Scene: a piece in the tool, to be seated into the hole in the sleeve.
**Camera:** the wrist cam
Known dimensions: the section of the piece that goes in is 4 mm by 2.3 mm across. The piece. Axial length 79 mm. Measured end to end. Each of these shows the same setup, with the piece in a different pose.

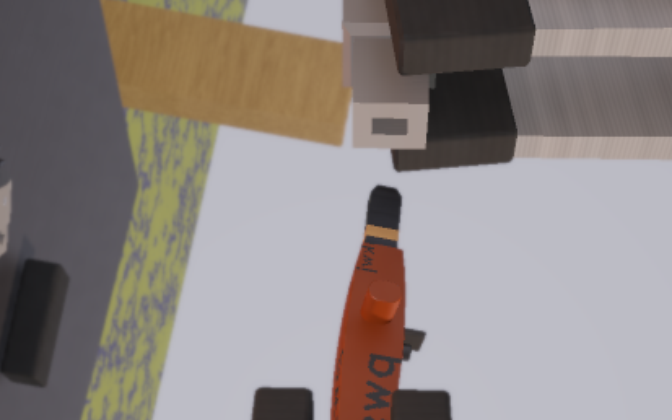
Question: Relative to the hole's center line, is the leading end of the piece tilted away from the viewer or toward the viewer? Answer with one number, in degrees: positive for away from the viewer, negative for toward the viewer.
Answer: -3
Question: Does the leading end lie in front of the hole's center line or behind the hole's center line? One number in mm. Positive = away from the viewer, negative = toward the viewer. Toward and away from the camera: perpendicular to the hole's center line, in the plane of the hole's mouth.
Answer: 3.3
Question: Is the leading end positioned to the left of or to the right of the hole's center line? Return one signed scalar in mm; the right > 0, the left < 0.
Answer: -0.4
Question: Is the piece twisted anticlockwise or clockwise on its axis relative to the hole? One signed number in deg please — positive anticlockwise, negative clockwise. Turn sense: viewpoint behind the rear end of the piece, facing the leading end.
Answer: -11
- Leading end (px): (385, 189)
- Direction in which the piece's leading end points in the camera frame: [0.09, -0.90, 0.43]

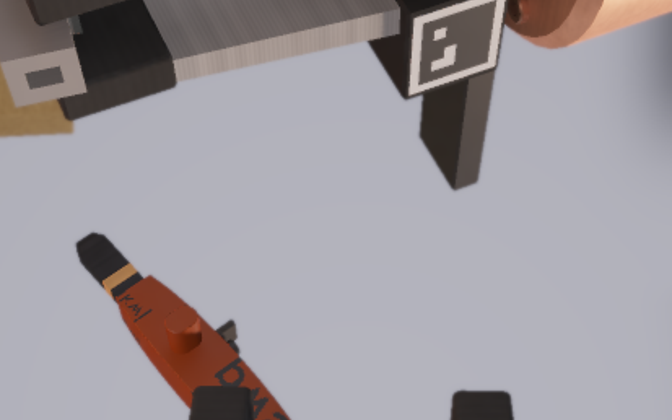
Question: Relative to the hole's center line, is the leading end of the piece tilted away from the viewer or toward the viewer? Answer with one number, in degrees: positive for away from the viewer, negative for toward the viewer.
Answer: -2
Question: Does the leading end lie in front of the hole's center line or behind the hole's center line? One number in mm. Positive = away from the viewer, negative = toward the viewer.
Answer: 1.1
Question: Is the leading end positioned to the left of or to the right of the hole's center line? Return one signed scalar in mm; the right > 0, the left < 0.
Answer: 0.0
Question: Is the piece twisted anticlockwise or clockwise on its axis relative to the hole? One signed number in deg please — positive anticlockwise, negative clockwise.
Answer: 0
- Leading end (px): (84, 240)
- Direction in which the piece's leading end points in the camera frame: [-0.65, -0.70, 0.28]

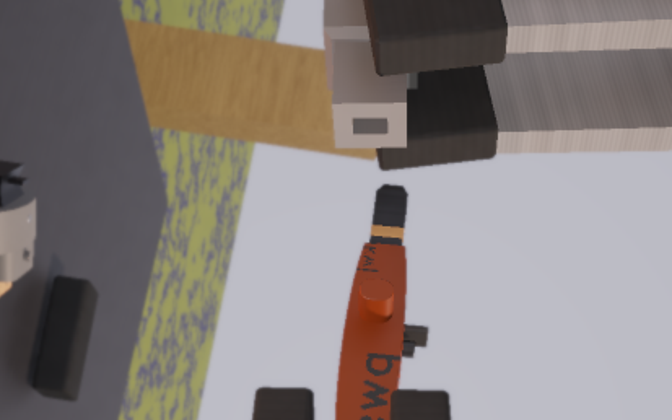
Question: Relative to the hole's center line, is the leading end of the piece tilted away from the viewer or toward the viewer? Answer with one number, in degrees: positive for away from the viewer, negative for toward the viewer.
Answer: -4
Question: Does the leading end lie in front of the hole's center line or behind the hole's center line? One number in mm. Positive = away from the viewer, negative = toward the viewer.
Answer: 0.1
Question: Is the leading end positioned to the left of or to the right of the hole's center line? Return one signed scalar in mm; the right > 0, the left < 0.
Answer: 3.0
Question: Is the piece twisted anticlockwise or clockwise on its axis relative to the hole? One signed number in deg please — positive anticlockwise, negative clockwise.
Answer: -2
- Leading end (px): (393, 188)
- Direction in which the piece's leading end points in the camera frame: [0.11, -0.90, 0.42]

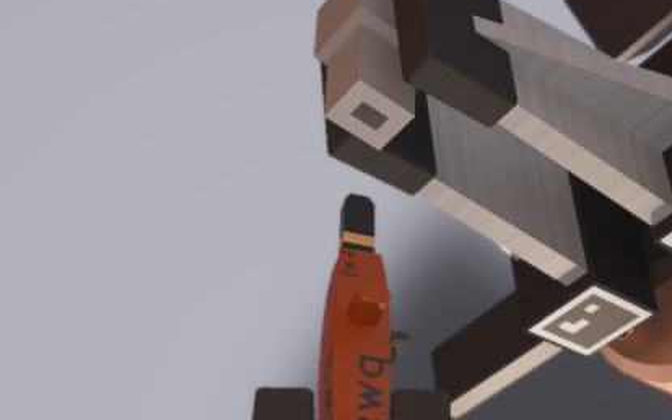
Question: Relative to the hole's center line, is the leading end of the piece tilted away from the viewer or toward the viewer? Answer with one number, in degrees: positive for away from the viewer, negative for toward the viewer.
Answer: -4
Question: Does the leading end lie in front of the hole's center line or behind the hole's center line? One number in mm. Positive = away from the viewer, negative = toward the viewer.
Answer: -0.3
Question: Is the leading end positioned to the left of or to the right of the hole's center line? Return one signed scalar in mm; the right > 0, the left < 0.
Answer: -1.1
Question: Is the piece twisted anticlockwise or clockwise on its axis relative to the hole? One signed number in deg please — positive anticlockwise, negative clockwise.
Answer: 21
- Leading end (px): (357, 198)
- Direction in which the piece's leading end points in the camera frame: [0.01, -0.88, 0.47]

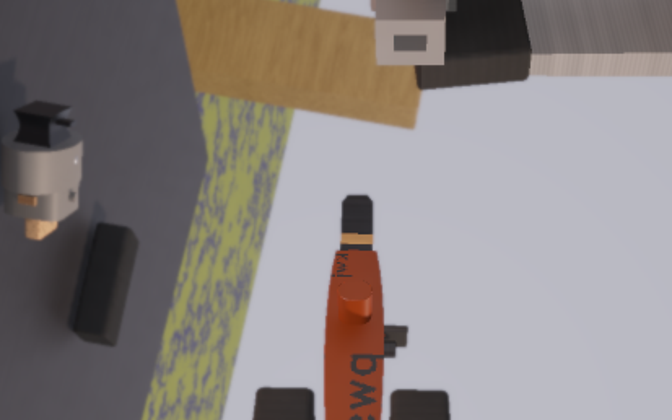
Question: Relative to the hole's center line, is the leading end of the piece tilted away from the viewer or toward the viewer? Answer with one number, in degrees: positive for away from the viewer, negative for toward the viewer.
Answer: 1
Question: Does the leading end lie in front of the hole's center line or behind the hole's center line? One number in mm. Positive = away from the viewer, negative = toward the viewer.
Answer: 0.9
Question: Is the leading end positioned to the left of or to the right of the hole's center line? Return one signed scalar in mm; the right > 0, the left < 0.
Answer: -5.7
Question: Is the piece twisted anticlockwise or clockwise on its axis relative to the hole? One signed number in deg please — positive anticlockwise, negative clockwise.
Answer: -3
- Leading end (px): (357, 198)
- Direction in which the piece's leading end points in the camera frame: [0.01, -0.88, 0.47]

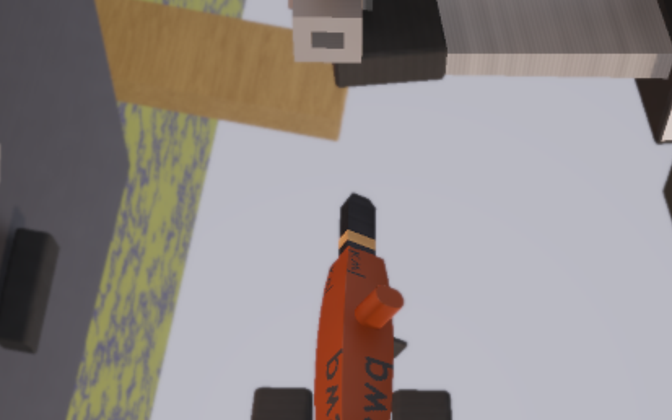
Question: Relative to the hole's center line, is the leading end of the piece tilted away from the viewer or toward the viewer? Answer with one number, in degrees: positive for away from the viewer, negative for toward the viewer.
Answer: 0
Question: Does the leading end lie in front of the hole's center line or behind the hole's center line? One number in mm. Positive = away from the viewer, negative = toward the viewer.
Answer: 0.1
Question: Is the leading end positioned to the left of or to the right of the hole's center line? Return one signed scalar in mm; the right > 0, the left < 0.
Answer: 4.8
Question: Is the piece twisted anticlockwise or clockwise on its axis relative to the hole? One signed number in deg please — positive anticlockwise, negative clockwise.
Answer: -29
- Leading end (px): (358, 198)
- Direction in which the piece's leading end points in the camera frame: [0.02, -0.88, 0.47]

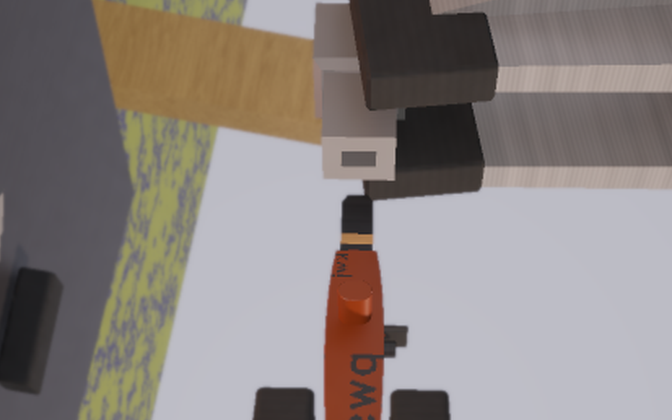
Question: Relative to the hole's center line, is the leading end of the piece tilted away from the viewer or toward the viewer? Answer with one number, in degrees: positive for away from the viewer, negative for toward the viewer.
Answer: 0
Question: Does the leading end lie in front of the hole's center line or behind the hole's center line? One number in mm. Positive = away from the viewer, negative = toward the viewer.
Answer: 0.0
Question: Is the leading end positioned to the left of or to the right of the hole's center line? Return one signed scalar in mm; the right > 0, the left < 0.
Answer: 0.0
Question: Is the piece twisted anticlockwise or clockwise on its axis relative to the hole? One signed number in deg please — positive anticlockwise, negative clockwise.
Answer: 0
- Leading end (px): (357, 198)
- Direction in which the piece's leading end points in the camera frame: [0.01, -0.88, 0.47]

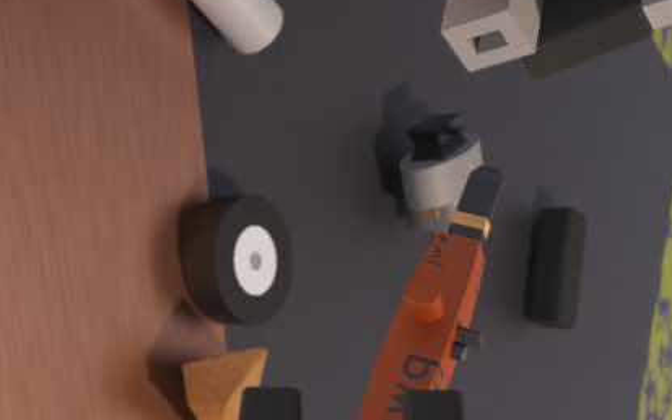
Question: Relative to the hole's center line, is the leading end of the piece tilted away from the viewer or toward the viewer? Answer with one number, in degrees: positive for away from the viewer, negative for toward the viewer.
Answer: -8
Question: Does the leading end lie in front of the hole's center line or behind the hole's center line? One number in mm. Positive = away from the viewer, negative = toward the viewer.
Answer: -1.2
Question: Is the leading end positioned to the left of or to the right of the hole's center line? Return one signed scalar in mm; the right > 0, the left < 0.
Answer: 3.0
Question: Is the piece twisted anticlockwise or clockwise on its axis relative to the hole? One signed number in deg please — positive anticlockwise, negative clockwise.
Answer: -23
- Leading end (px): (491, 170)
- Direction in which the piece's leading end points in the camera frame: [0.36, -0.91, 0.22]
